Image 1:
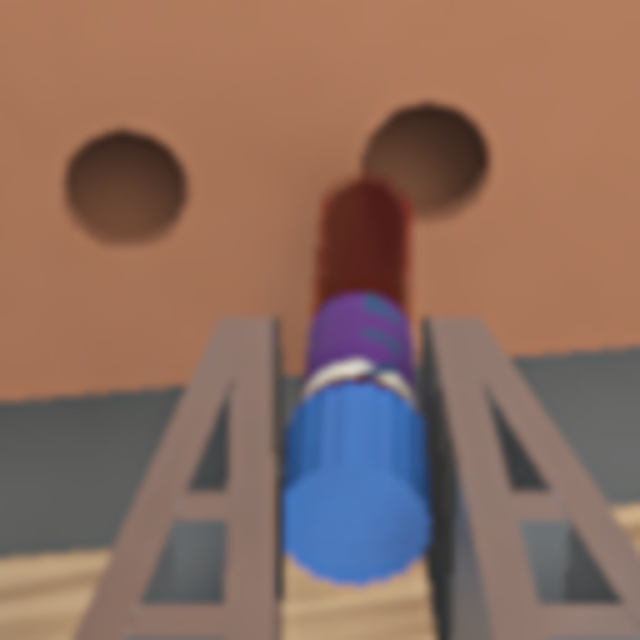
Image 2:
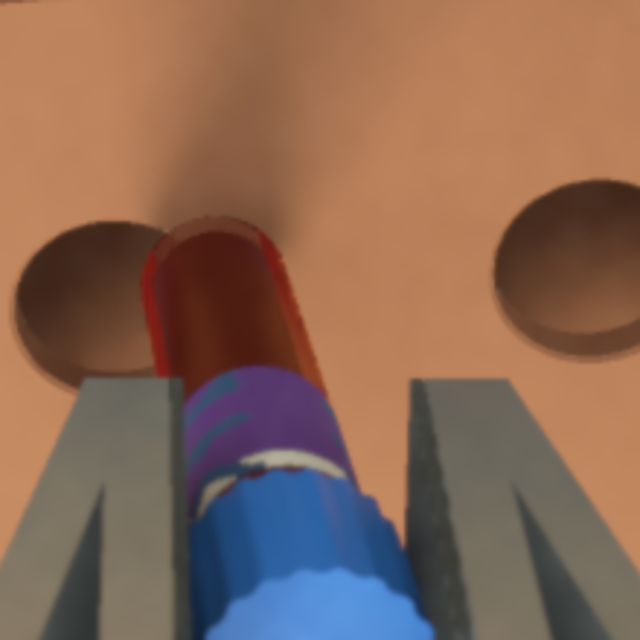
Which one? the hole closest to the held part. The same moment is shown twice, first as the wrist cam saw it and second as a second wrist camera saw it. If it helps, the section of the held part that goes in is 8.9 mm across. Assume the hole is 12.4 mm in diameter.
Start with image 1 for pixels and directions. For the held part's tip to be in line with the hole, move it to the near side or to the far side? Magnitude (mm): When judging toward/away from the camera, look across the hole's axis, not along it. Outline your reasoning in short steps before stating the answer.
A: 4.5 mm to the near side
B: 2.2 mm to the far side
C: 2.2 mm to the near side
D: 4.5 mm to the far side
Image 1: tip at (366,207), hole at (426,164)
Image 2: tip at (212,279), hole at (114,311)
Let g be the gap along the axis, d the offset away from image 1's camera, and s the offset to the right in image 1
s ≈ -6.6 mm
In image 1 it looks 2.6 mm out along the axis: 0.36 g + 0.93 d + 0.05 s = 2.6
In image 2 it looks -2.0 mm out along the axis: 0.51 g - 0.84 d + 0.2 s = -2.0
Solving: g = 2.4 mm, d = 2.2 mm
Answer: C
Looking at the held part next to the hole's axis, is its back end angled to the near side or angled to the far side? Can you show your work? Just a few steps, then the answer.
If it were straight, the held part would be seen about 22° from end-on
It's seen about 29° from end-on
Its back end leans 29 - 22 = 7° to the far side, so its tip points to the near side
Answer: far side
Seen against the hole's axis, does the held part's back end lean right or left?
left
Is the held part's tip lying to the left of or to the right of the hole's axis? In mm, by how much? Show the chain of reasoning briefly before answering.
Tip at (366,207), hole at (426,164)
Gap along the axis ≈ 2.3 mm
Pushed straight in, it lands at (364,198)
Its miss has a component of 67.6 px left
Scale that way ≈ 10.24 px/mm
Offset = 67.6 / 10.24 = 6.6 mm
Answer: 6.6 mm left
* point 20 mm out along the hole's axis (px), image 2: (110,497)
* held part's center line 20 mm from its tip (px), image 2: (249,422)
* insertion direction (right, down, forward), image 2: [0.00, -0.37, 0.93]
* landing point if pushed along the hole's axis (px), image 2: (211,260)
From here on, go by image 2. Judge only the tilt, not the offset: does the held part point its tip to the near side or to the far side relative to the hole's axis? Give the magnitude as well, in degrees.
7 deg to the far side
